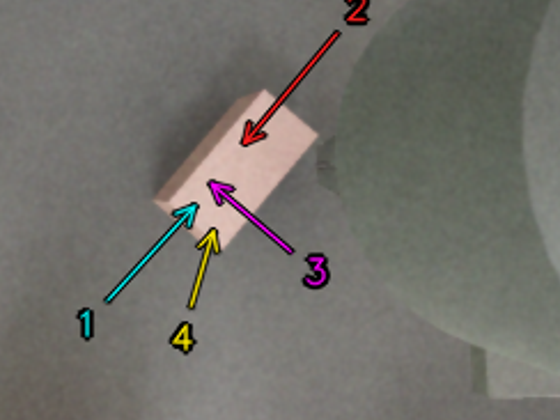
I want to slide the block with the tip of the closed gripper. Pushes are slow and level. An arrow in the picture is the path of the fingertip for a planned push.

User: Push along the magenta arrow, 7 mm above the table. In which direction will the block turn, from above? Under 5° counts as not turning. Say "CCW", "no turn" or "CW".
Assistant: CW
